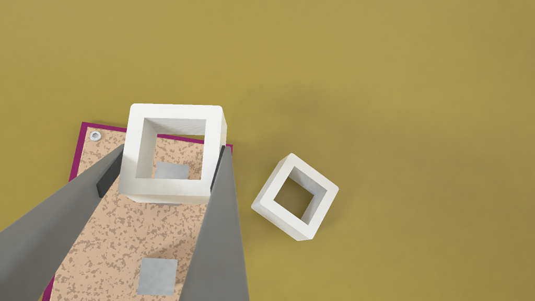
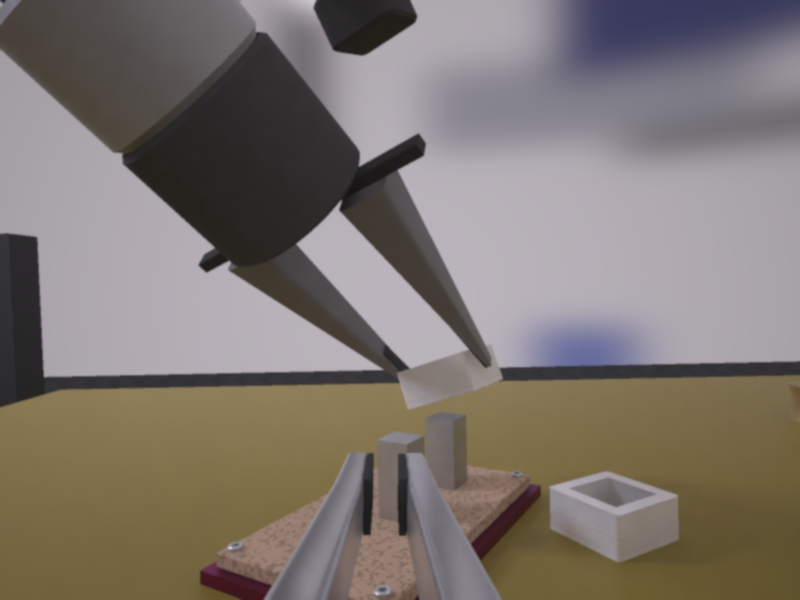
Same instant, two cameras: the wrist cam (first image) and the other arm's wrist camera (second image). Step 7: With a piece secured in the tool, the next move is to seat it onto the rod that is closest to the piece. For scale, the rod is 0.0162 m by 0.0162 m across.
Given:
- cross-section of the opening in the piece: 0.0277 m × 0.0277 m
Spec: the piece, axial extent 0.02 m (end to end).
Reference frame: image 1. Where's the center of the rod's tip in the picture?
(171, 178)

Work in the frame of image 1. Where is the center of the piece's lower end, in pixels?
(182, 161)

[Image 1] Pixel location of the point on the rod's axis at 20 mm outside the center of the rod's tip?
(174, 169)

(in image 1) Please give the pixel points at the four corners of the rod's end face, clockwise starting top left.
(157, 161), (189, 165), (185, 196), (152, 192)

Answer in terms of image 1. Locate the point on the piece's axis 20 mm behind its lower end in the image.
(171, 148)

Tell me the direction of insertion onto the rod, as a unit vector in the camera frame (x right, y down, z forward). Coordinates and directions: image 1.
[-0.32, 0.28, 0.91]

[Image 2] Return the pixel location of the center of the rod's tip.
(445, 416)

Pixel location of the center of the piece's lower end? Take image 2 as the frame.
(456, 394)

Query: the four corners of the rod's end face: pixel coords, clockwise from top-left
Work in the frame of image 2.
(425, 418), (439, 411), (465, 414), (452, 421)

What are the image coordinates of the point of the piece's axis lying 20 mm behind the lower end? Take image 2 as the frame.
(445, 358)

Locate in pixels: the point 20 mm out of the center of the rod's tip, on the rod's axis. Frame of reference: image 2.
(444, 379)

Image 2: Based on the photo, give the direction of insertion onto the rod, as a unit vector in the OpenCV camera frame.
[0.03, 1.00, 0.03]

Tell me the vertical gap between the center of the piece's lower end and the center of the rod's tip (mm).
10.9 mm

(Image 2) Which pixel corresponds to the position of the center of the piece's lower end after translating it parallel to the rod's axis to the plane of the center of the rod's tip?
(457, 414)

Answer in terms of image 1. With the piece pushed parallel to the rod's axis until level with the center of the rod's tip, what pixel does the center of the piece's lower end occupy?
(179, 166)

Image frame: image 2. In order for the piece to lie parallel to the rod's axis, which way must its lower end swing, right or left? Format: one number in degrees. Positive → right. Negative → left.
-16

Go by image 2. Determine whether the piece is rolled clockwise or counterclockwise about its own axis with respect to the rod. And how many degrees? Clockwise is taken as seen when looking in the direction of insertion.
Counterclockwise, 1°

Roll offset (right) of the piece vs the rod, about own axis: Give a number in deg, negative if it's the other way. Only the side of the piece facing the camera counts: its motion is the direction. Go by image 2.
1

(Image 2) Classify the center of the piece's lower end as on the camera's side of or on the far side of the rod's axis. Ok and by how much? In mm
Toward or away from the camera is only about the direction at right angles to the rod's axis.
Far side, 4.6 mm

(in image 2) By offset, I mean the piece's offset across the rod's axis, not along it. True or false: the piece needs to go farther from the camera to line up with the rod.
False

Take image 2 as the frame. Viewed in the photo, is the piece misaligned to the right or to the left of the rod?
Right

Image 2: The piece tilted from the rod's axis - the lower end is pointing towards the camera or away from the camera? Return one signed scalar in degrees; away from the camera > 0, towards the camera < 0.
-9

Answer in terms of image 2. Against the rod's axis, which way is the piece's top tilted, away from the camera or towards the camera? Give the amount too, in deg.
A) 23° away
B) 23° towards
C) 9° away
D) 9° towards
C

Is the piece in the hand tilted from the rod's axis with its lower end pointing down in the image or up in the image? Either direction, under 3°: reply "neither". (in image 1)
neither
